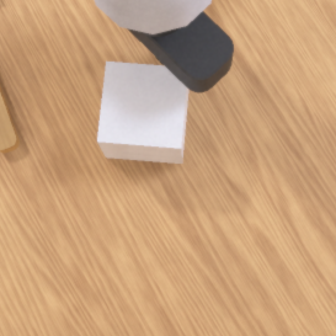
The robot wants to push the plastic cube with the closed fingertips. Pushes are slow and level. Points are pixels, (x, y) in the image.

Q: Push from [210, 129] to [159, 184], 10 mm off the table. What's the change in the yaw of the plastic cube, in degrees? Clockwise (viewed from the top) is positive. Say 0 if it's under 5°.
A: 31
